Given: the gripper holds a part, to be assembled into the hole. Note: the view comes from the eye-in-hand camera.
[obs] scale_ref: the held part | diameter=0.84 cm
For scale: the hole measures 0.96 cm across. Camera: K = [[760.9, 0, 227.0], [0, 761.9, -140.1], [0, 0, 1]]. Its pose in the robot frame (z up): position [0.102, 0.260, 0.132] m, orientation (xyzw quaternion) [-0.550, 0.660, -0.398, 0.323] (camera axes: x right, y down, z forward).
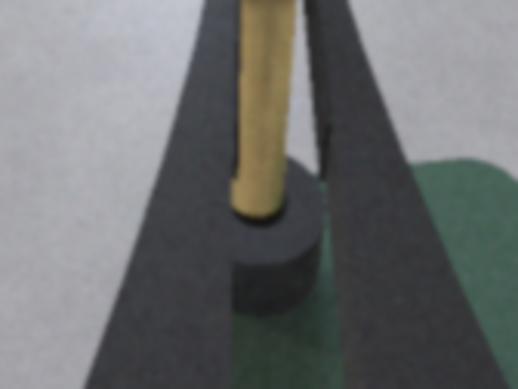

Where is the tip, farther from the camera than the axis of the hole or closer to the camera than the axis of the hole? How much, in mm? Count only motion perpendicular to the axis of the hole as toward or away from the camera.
8.4 mm closer

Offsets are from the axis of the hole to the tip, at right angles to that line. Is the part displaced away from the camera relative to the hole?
No

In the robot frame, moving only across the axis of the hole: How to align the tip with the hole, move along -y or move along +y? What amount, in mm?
2.9 mm -y

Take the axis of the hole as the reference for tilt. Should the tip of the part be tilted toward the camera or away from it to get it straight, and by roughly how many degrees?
Away from the camera, 12°

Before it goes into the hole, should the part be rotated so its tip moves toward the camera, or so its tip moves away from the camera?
It should be rotated so its tip moves away from the camera.

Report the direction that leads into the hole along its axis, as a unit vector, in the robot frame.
[0.00, 0.00, -1.00]

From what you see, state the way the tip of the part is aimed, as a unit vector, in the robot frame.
[-0.20, 0.07, -0.98]

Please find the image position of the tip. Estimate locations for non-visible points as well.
[255, 194]

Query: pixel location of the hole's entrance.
[259, 201]

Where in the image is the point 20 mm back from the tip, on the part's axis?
[262, 79]

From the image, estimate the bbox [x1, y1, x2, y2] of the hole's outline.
[231, 178, 287, 227]

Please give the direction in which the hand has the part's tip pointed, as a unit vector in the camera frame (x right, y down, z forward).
[-0.05, 0.96, 0.28]

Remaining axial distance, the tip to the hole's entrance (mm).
12.5 mm

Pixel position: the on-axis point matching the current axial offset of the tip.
[261, 150]

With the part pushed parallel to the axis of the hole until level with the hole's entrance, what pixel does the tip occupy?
[252, 246]

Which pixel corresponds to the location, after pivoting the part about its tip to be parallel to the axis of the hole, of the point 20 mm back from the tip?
[259, 98]
